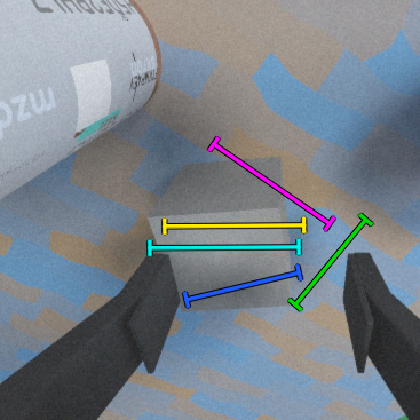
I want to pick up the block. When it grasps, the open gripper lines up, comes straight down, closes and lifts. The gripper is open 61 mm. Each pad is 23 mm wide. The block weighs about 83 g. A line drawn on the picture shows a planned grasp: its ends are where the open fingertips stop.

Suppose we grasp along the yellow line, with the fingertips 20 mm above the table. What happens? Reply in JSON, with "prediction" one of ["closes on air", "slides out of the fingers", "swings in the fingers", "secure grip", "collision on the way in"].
{"prediction": "secure grip"}
